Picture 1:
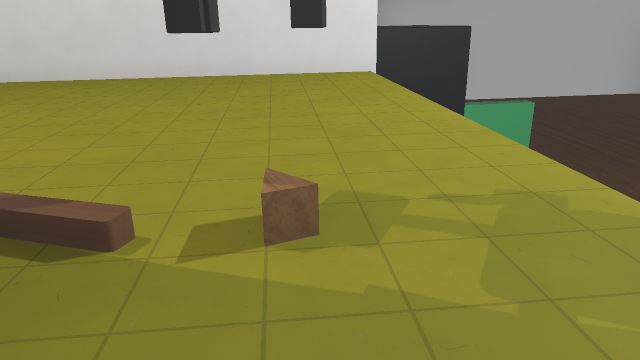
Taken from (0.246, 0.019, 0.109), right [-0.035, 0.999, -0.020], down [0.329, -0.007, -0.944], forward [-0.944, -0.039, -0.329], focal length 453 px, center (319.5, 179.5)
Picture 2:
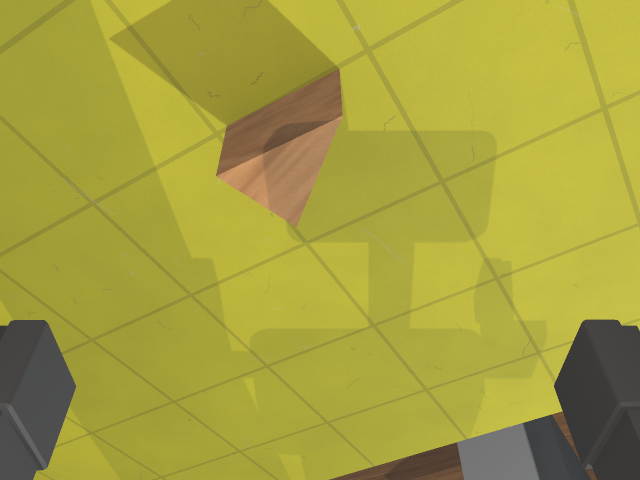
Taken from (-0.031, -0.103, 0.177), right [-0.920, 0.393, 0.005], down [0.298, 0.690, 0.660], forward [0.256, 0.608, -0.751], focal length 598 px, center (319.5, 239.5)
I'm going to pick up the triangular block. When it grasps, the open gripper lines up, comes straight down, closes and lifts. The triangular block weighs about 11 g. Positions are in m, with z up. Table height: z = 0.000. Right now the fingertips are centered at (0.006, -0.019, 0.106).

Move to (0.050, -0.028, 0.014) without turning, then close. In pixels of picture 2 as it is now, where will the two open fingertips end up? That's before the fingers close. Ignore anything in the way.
(23, 138) and (327, 139)

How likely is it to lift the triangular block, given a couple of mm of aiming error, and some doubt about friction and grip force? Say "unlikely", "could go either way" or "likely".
could go either way

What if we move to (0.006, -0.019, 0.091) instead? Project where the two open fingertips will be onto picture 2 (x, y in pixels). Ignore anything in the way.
(86, 296) and (543, 296)

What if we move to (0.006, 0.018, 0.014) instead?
(218, 200) and (497, 201)

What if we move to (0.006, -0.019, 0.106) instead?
(62, 353) and (565, 353)

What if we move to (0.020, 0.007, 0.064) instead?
(130, 298) and (479, 298)
